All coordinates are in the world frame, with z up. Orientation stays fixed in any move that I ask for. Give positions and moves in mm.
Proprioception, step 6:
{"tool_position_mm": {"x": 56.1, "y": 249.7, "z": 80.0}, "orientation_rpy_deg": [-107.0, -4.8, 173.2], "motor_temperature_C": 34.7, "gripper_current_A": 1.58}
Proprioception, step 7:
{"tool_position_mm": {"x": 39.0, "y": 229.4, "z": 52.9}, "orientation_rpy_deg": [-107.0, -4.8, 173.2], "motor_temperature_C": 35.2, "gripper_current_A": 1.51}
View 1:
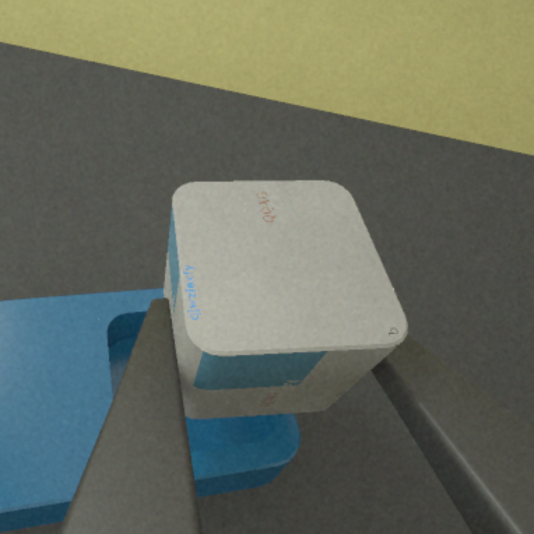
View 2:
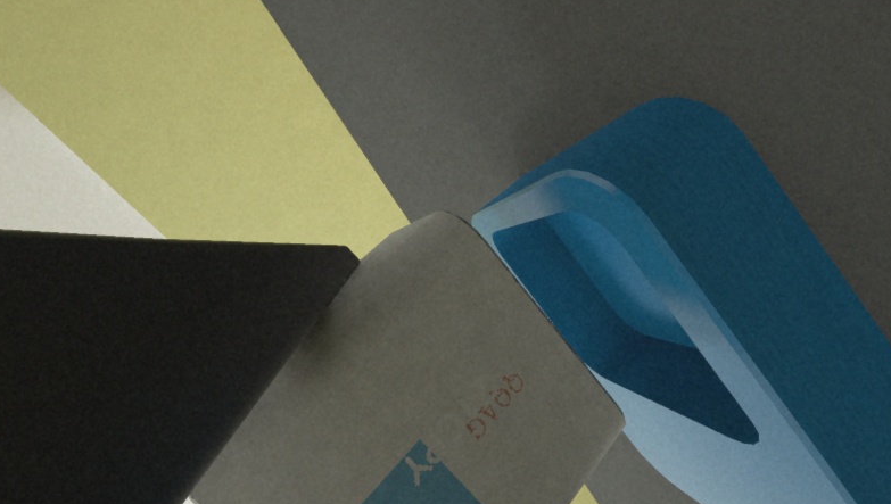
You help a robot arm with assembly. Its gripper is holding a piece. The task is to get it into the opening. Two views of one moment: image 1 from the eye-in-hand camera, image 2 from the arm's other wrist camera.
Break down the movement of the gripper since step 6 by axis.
{"x": -17.1, "y": -20.3, "z": -27.1}

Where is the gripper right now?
{"x": 39.0, "y": 229.4, "z": 52.9}
